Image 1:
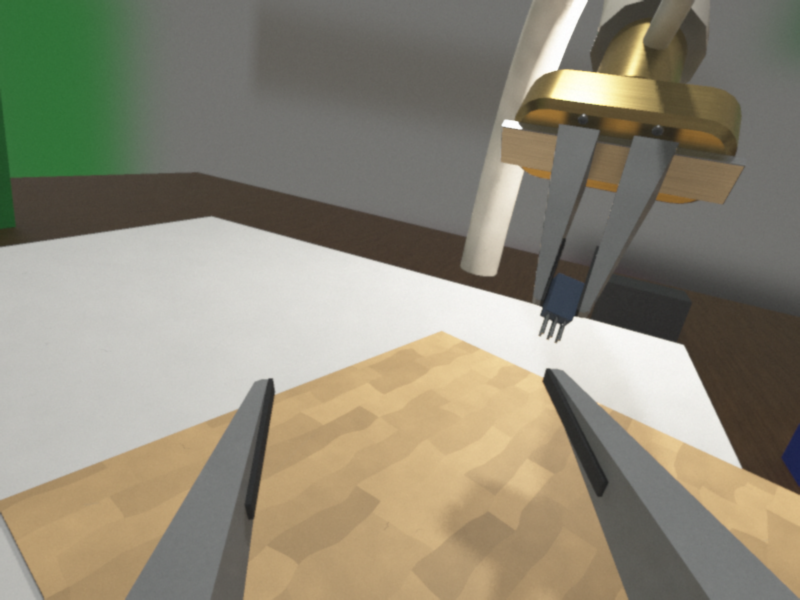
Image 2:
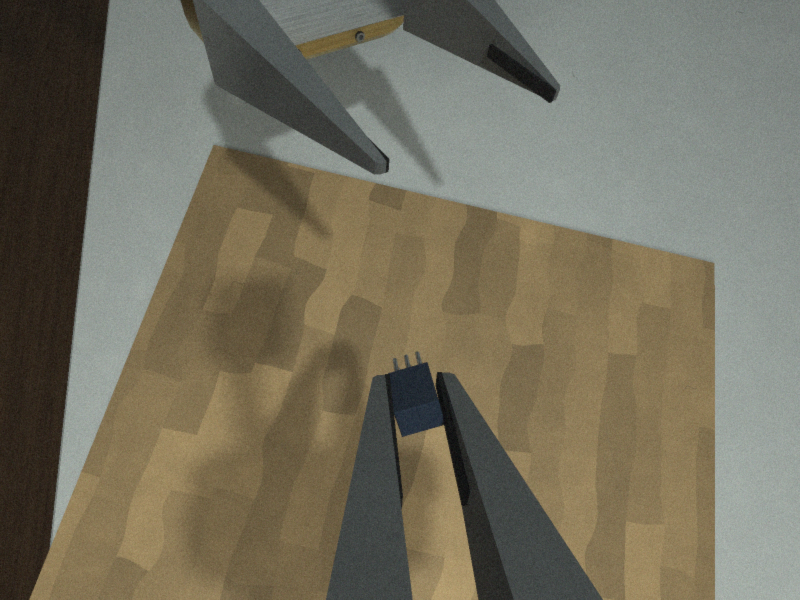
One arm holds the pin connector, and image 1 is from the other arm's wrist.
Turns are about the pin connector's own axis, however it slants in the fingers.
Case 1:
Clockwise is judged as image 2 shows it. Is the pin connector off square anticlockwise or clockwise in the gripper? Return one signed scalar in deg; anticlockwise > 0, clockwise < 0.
+17
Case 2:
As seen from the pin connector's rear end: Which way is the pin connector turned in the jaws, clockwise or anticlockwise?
anticlockwise
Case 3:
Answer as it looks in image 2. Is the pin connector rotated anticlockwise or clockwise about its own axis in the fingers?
anticlockwise
